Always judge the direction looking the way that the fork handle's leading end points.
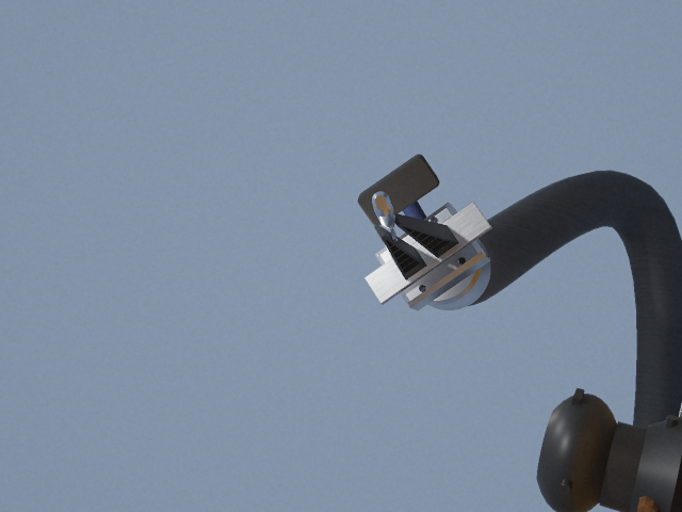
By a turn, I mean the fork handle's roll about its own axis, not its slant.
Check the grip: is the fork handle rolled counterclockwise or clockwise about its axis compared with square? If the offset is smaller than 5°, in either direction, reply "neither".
counterclockwise
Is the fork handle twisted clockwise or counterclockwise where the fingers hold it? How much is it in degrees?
21° counterclockwise
